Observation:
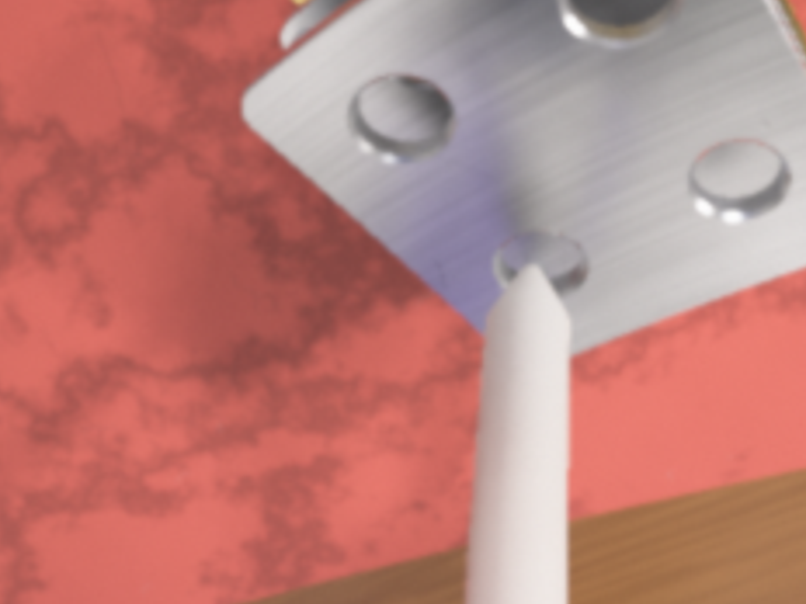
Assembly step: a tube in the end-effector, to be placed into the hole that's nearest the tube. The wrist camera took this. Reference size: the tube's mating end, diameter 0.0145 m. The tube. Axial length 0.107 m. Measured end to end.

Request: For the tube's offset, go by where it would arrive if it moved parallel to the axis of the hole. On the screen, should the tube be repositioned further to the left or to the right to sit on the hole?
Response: It should be repositioned further to the right.
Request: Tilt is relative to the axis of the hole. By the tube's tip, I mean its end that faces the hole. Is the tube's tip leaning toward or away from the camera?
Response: It's leaning toward the camera.
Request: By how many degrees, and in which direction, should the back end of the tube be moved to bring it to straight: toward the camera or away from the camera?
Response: 2°, toward the camera
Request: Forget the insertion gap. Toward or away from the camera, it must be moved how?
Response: Away from the camera
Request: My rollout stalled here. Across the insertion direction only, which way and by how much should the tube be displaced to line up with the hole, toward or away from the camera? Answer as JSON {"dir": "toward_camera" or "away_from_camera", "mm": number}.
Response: {"dir": "away_from_camera", "mm": 2.2}
